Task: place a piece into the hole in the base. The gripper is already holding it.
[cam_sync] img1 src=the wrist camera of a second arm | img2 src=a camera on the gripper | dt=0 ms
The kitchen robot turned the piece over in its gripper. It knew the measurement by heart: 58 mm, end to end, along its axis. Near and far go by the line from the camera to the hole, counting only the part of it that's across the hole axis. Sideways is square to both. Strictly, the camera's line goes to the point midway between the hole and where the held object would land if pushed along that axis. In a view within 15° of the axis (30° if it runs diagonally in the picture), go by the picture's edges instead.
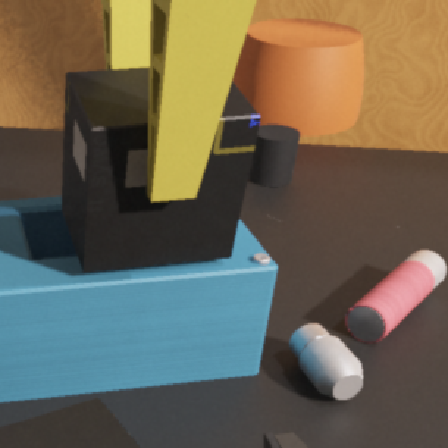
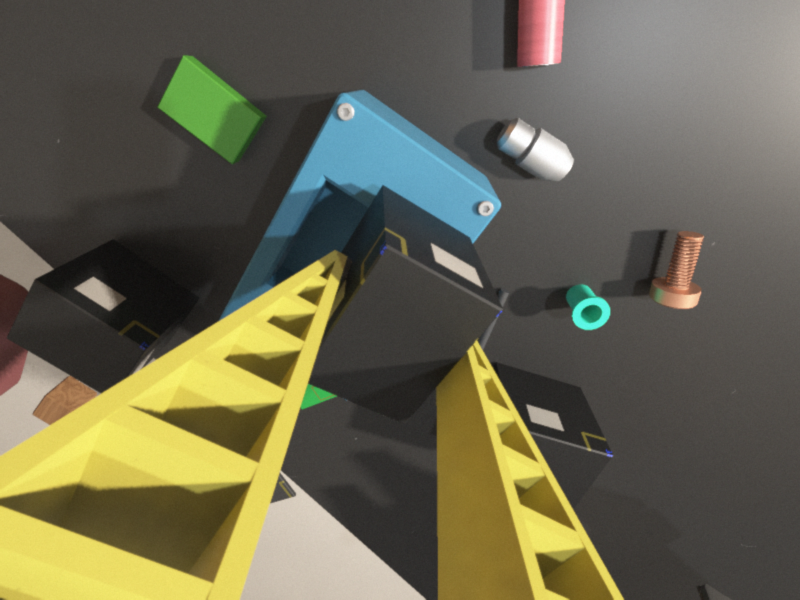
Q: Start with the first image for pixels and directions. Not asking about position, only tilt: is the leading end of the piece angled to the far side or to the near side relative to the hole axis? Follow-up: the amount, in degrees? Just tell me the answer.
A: far side, 7°
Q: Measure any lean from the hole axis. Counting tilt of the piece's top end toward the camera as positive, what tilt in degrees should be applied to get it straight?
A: -7°
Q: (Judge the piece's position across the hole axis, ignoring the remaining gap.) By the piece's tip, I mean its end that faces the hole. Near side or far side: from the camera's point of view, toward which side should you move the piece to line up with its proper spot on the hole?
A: Far side
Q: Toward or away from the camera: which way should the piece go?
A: Away from the camera
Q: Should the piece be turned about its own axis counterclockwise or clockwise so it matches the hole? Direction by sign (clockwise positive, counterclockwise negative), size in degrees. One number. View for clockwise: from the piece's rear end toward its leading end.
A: 1
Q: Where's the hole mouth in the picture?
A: (94, 226)
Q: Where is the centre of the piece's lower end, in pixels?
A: (142, 233)
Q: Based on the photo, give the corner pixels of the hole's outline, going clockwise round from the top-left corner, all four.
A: (18, 209), (148, 198), (177, 245), (33, 257)
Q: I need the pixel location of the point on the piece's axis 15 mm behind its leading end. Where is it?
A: (146, 201)
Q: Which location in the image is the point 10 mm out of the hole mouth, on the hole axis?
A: (95, 204)
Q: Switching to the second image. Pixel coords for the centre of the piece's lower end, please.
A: (390, 265)
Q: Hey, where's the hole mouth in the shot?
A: (335, 262)
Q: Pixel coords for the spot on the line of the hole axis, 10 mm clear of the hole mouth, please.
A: (331, 270)
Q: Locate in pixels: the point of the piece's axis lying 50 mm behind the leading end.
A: (395, 331)
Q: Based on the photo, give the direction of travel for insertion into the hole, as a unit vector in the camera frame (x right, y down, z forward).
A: [0.06, -0.45, 0.89]
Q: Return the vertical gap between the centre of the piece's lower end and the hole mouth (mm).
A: 6 mm
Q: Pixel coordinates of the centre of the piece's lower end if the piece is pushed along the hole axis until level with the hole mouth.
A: (391, 260)
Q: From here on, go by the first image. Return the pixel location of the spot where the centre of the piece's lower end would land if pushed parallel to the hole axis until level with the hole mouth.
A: (141, 246)
